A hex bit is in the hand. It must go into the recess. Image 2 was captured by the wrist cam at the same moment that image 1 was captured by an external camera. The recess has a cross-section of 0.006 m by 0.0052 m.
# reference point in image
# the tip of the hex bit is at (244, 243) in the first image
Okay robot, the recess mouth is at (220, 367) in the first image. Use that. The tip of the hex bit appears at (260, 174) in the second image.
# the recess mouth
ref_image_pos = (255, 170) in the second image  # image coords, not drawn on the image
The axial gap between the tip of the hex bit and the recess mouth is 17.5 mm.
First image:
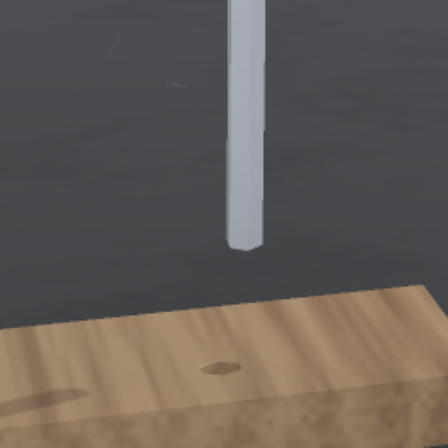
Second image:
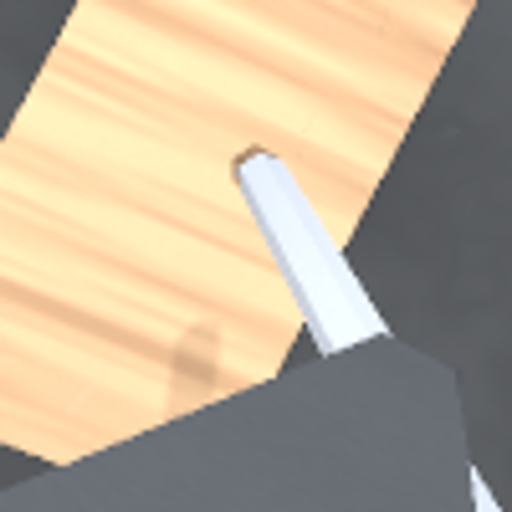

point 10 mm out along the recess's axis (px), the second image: (253, 194)

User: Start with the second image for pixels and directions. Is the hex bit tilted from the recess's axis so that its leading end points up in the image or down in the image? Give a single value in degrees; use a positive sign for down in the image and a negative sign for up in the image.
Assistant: -6.0

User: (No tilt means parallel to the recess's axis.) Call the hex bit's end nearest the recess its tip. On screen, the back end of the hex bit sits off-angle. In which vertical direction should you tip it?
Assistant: Up
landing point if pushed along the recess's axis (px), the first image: (249, 361)

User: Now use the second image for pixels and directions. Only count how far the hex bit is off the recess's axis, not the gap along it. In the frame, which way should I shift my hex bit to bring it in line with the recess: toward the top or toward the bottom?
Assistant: bottom
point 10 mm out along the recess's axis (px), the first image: (217, 299)

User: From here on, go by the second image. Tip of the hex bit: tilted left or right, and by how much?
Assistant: Left by 12.0°
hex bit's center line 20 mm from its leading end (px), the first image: (245, 116)
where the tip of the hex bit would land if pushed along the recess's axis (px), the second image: (263, 135)

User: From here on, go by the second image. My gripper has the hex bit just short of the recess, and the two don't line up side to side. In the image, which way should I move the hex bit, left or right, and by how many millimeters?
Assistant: Left, 1.1 mm
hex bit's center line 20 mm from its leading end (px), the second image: (304, 252)
